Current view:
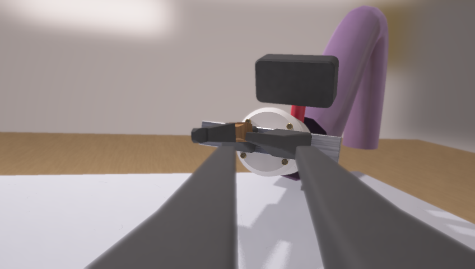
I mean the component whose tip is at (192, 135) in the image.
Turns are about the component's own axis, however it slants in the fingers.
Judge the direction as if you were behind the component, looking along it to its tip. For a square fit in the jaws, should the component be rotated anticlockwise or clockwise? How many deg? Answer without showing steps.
8° anticlockwise

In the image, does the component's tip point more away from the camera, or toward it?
toward

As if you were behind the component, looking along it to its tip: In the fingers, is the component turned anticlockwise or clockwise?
clockwise
